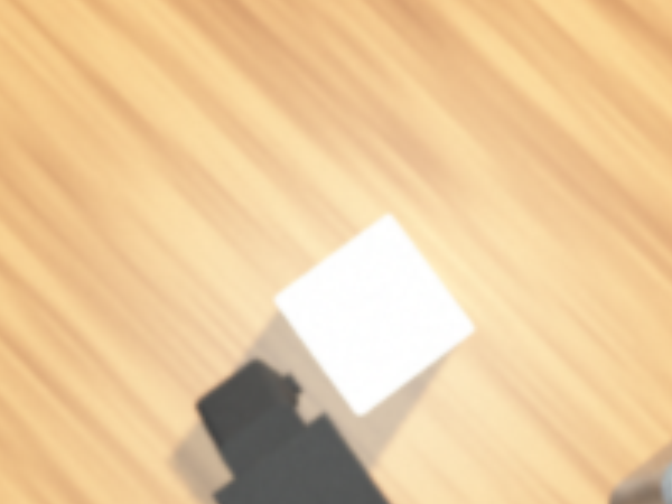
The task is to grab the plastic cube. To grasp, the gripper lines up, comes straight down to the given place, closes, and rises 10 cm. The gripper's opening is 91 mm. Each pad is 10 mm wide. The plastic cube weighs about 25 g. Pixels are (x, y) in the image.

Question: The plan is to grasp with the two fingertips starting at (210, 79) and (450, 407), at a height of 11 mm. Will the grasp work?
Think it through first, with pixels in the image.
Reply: Way in: clear.
The fingers overlap it by 19 mm from their tips.
Width at the pads: 29 mm
Once gripped, the pads press on it head-on.
Weight: about 25 g
Center of mass: (373, 316), 2 mm horizontally from the middle of where it's gripped
The pads can hold that.
Answer: Yes
